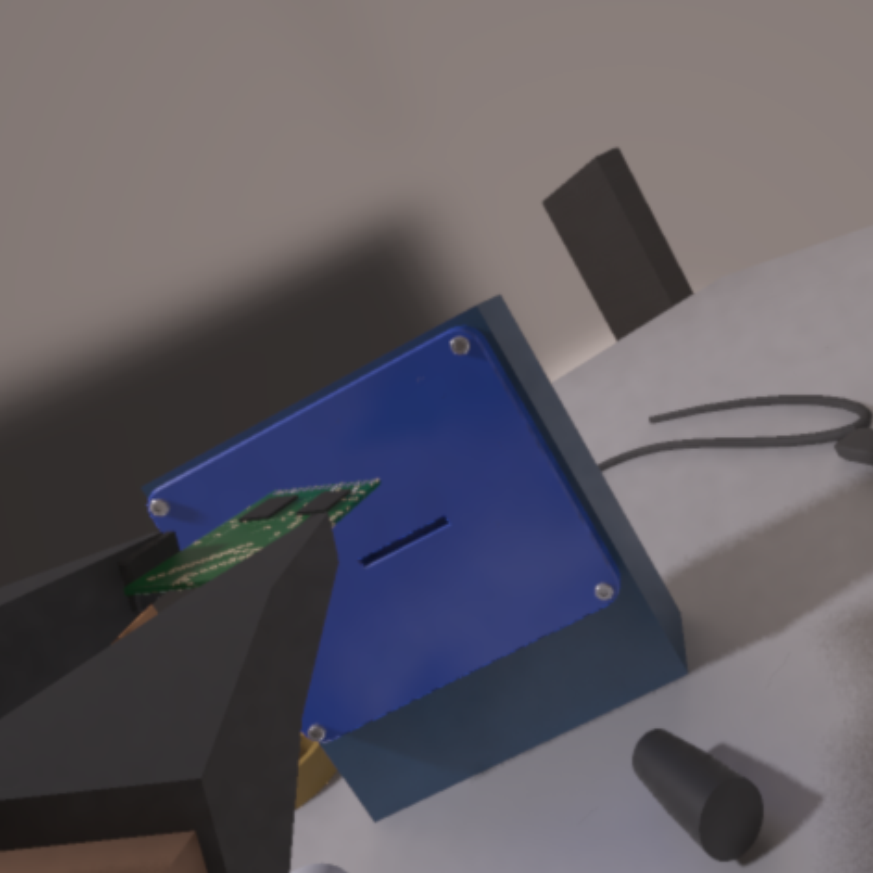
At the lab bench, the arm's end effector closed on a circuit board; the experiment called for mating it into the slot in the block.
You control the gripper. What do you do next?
Twist the circuit board 21° counterclockwise, as seen from its tail end. Shift the circuit board 12.5 mm right and 25.7 mm down in the image. Then guide it straight in.

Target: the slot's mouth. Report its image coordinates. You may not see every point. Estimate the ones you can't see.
x=403, y=542

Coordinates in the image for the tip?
x=327, y=487

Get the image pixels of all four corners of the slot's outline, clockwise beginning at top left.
x=359, y=560, x=444, y=516, x=449, y=524, x=363, y=568

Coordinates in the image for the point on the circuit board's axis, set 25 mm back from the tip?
x=281, y=521

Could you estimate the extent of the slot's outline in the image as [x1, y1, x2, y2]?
[359, 516, 449, 568]

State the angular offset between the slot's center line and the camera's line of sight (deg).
30

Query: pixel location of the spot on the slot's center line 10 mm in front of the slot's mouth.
x=393, y=557

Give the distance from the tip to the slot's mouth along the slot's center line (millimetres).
21.1

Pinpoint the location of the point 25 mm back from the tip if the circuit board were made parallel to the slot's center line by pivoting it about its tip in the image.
x=283, y=524

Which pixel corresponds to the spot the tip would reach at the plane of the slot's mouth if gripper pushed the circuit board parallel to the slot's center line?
x=357, y=462
